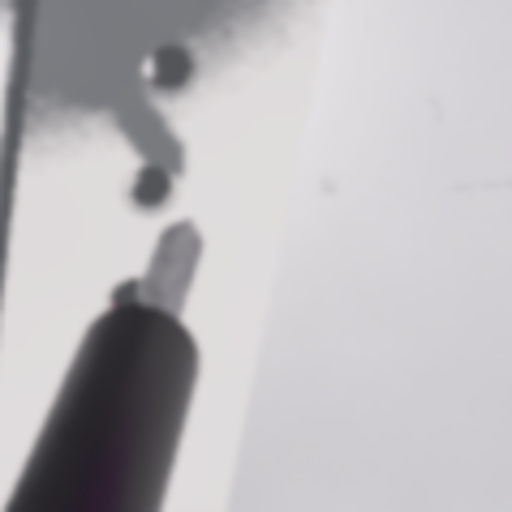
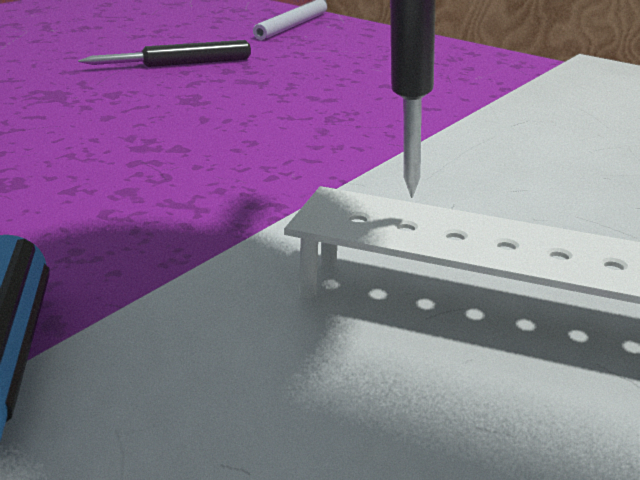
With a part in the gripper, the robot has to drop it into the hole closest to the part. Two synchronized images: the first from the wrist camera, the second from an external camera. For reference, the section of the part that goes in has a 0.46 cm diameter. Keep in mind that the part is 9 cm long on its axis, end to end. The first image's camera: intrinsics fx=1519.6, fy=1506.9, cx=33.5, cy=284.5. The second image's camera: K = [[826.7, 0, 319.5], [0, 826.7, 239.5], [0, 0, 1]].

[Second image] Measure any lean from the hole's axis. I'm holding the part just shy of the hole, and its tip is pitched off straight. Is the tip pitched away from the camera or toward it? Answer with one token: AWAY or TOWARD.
AWAY
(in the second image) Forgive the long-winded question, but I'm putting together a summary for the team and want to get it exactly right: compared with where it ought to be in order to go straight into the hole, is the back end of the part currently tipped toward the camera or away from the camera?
Toward
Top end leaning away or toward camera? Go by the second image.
toward
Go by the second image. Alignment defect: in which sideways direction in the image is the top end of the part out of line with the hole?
Left
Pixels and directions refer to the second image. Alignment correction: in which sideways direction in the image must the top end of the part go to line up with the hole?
Right
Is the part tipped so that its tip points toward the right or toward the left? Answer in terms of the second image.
Its tip points toward the right.
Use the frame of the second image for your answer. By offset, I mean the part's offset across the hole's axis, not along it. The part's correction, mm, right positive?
-0.8 mm
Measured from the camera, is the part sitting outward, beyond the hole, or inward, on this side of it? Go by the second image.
Outward
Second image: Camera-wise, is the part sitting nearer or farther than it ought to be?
farther
